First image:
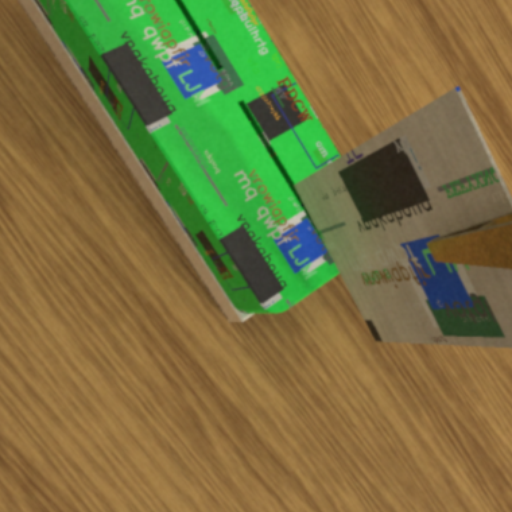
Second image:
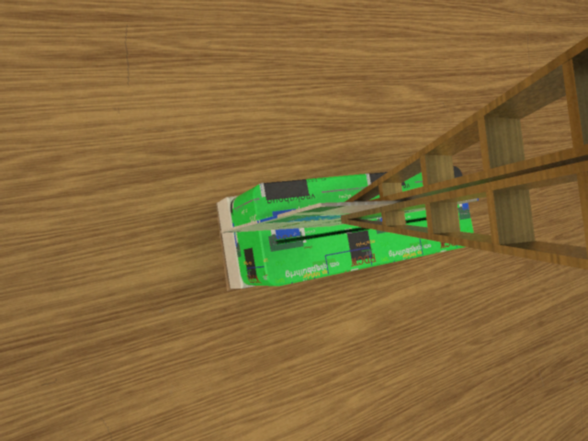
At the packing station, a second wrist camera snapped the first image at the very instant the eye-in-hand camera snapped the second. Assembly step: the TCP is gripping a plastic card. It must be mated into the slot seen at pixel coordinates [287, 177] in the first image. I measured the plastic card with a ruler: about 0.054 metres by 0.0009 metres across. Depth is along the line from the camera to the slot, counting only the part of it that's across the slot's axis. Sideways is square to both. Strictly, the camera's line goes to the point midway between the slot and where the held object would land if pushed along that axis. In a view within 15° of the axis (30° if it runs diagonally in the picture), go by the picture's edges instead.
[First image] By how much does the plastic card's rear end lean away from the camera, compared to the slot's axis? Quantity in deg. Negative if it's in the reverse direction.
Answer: 2
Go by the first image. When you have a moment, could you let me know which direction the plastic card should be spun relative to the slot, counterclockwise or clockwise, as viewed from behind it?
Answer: Counterclockwise
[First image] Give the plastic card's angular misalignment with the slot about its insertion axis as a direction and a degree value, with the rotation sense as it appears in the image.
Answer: clockwise 4 deg
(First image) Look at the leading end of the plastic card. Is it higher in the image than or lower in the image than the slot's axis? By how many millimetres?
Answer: Lower, 31 mm
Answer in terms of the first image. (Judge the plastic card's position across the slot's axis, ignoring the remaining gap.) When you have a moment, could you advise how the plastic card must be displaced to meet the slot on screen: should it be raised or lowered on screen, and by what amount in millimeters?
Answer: Raised, 31 mm
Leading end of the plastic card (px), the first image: (336, 263)
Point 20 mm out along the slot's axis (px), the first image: (307, 163)
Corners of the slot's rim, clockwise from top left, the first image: (238, 103), (243, 100), (333, 247), (328, 250)
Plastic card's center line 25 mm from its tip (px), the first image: (372, 255)
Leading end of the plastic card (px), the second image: (279, 228)
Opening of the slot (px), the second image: (325, 234)
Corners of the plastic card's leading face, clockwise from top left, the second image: (224, 230), (328, 224), (328, 226), (224, 232)
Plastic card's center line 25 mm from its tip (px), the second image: (304, 223)
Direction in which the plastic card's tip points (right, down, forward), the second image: [-0.43, 0.10, 0.90]
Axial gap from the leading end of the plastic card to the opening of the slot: 12 mm
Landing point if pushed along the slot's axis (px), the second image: (269, 231)
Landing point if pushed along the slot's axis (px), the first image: (322, 266)
